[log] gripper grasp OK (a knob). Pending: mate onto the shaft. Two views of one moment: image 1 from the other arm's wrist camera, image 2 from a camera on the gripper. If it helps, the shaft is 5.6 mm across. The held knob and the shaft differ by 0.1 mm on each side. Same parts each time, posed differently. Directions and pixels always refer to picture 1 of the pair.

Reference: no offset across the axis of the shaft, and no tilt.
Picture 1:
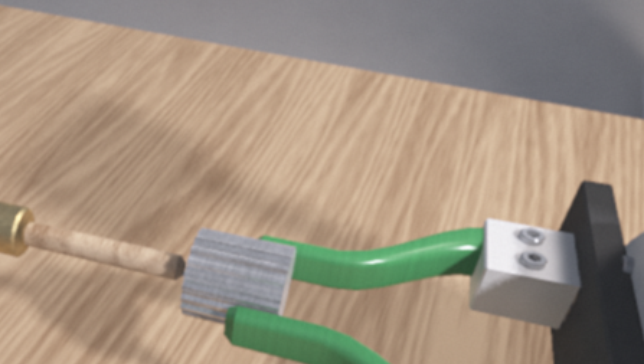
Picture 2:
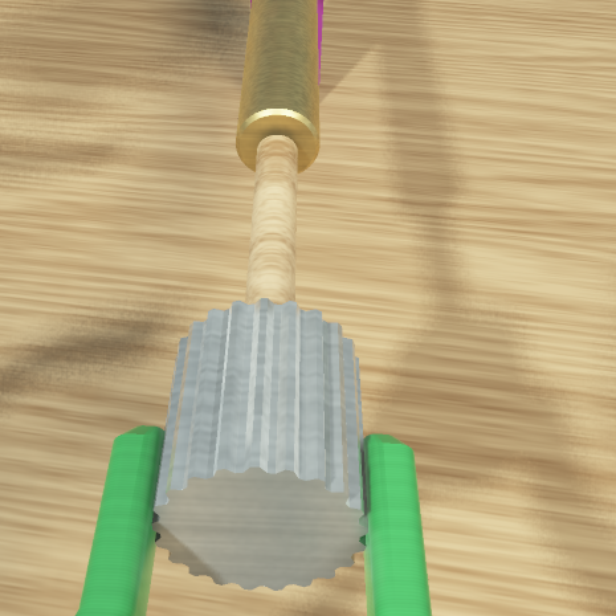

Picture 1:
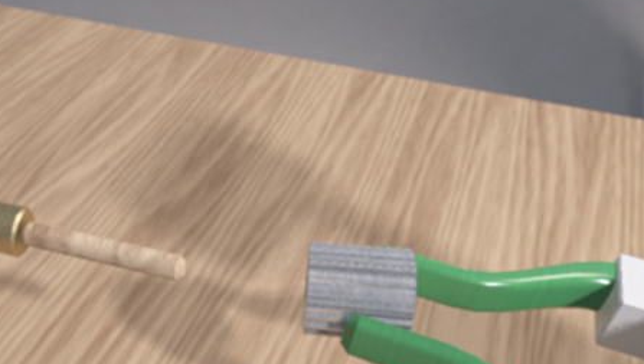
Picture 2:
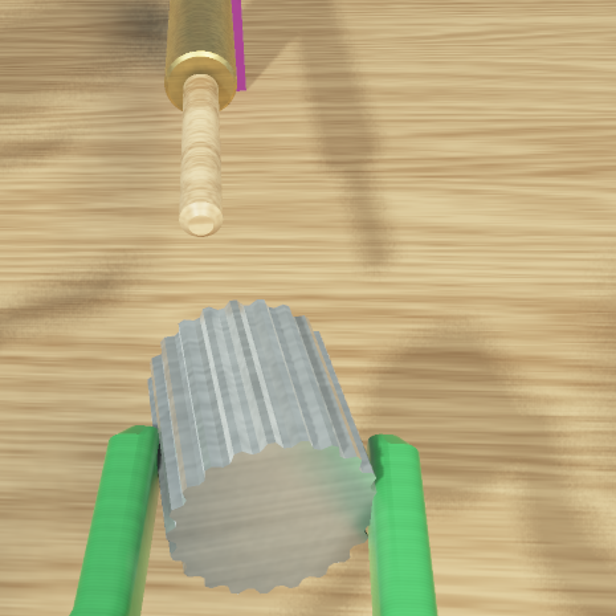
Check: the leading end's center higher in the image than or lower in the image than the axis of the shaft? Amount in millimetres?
1.8 mm higher

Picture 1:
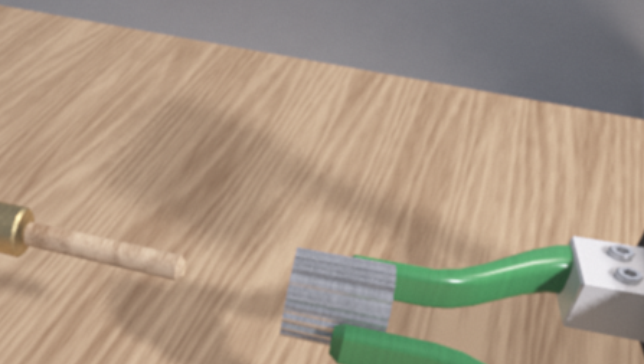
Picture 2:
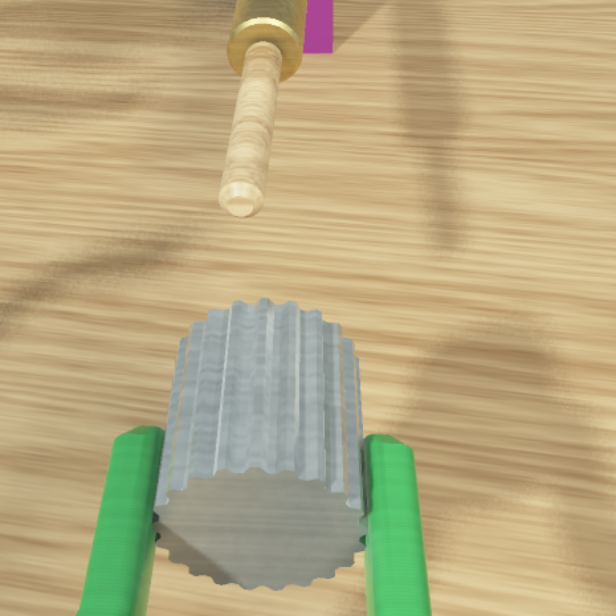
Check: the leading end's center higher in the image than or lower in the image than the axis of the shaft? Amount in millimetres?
0.4 mm higher
